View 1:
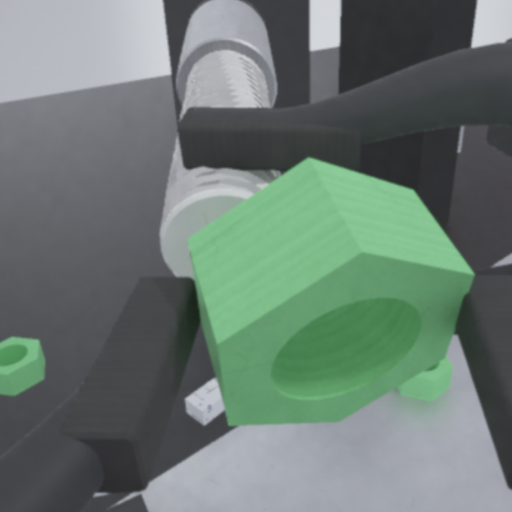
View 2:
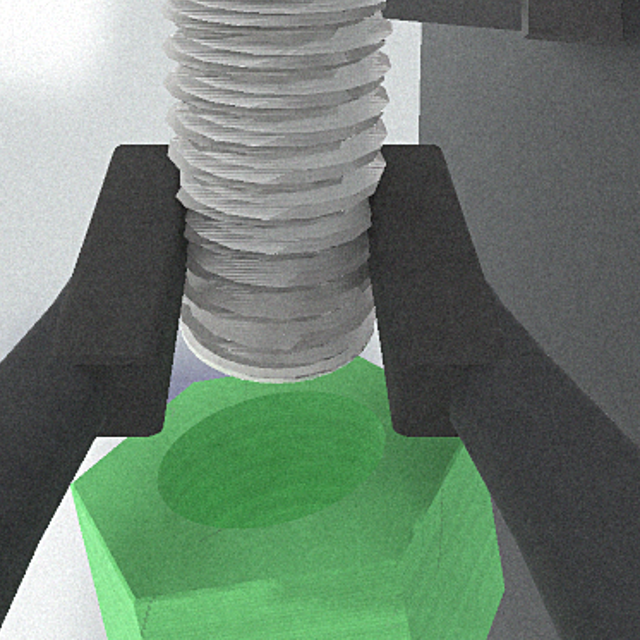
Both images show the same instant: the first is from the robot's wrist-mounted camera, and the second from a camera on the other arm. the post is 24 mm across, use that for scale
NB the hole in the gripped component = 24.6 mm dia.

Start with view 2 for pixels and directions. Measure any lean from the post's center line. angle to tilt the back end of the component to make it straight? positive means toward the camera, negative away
-13.2°
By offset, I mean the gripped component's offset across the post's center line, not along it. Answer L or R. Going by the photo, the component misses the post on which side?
L
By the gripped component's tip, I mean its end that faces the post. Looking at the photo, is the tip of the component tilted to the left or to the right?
To the left.
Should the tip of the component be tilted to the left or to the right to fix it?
The tip should be tilted to the right.
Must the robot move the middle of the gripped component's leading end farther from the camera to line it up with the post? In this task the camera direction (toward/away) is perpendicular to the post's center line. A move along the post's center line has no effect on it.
yes
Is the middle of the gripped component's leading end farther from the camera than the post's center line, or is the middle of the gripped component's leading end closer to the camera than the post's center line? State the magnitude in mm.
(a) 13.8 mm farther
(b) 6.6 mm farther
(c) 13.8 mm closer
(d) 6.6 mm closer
c
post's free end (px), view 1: [225, 247]
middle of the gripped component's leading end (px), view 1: [304, 258]
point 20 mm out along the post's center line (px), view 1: [224, 322]
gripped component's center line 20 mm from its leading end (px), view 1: [347, 350]
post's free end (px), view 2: [277, 322]
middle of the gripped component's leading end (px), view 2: [270, 450]
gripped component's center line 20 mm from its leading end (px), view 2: [304, 616]
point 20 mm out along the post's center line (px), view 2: [277, 451]
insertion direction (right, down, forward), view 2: [0.00, -0.93, -0.37]
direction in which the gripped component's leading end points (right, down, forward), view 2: [-0.18, -0.97, -0.14]
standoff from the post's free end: 6.4 mm
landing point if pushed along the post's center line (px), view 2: [270, 402]
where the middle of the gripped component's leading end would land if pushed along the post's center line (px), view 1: [300, 238]
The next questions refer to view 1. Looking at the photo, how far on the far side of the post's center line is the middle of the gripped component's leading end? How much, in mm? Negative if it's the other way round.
-0.5
